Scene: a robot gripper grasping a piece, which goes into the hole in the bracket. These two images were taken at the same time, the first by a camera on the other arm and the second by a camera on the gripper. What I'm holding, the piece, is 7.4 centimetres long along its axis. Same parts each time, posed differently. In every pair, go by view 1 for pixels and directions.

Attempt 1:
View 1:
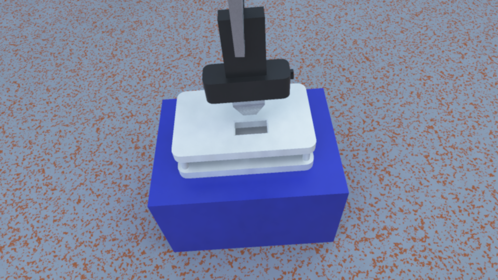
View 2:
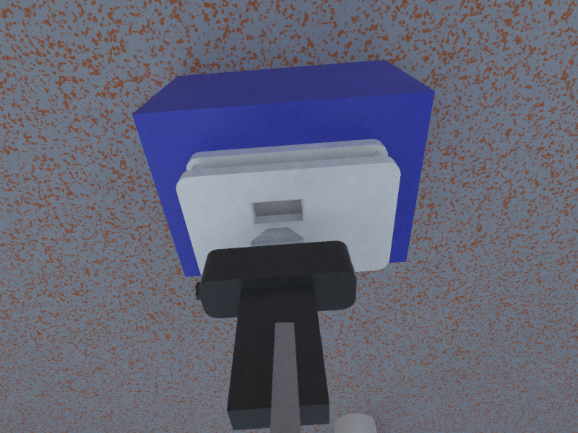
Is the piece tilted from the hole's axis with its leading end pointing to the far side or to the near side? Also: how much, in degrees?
0°
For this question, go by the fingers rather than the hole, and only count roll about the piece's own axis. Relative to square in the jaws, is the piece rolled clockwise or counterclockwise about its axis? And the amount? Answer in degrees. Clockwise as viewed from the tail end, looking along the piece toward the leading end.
4° counterclockwise
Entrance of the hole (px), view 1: (250, 126)

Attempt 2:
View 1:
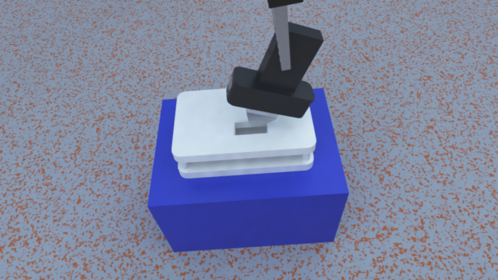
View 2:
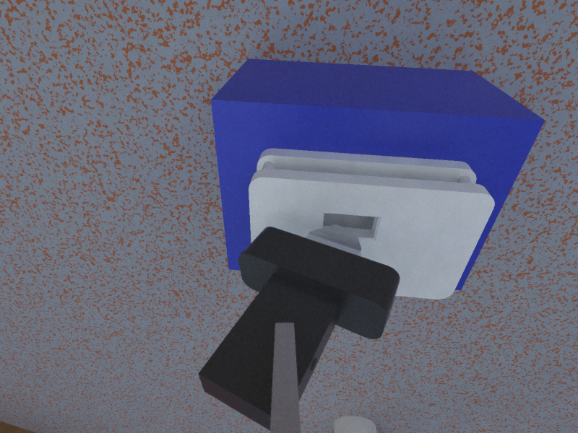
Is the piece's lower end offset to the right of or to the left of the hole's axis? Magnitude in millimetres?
3 mm right
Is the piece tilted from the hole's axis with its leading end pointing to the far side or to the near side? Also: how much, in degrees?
2° to the near side
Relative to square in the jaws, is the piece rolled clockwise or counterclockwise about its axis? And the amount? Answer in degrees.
0°
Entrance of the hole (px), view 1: (250, 126)

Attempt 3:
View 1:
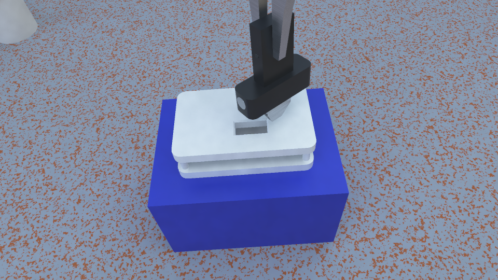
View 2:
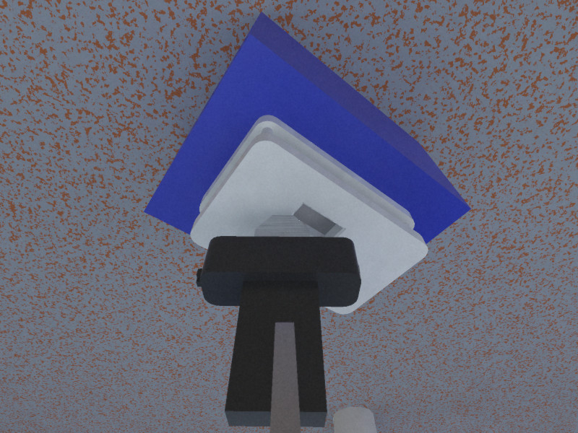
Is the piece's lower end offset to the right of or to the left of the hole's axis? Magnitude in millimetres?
17 mm right
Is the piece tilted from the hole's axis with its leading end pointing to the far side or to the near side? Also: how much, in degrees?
4° to the near side
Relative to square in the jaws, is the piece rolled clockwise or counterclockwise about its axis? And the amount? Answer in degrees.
0°
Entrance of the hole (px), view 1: (250, 126)

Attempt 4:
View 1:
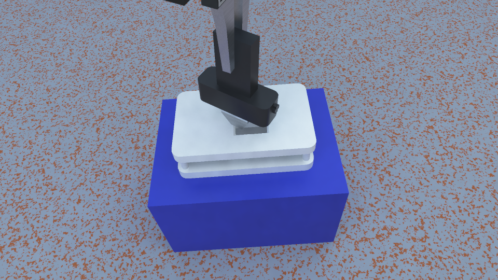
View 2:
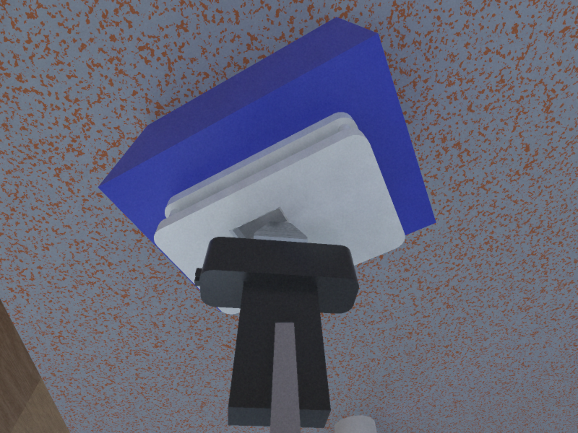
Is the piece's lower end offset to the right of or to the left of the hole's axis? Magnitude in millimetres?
9 mm left
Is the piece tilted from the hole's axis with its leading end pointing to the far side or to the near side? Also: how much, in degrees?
0°
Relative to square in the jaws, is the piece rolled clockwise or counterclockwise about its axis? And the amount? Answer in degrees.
6° clockwise
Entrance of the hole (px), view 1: (250, 126)

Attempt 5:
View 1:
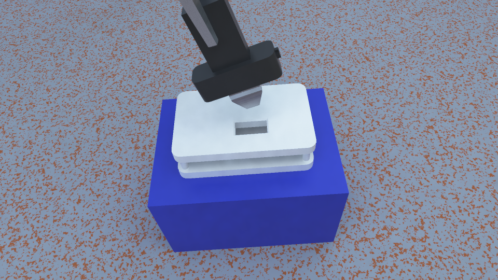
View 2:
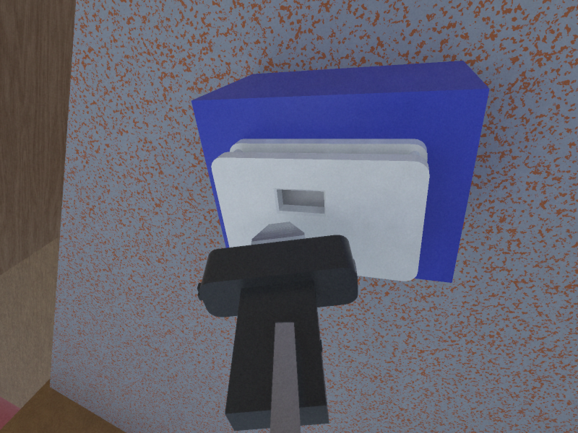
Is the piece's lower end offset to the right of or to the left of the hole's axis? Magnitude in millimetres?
3 mm right
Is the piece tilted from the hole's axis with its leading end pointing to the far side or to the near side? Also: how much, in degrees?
6° to the near side
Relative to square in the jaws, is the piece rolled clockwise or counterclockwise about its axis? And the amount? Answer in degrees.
8° counterclockwise
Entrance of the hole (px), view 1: (250, 126)

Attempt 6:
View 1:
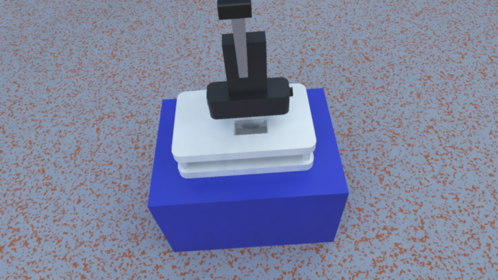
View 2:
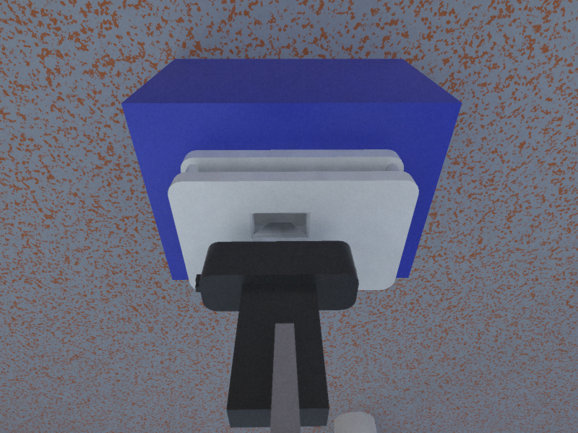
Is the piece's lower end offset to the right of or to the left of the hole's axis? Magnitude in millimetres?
0 mm
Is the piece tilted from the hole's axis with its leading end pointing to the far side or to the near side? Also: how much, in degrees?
0°
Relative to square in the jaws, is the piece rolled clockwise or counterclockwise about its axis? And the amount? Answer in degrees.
0°
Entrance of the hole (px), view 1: (250, 126)
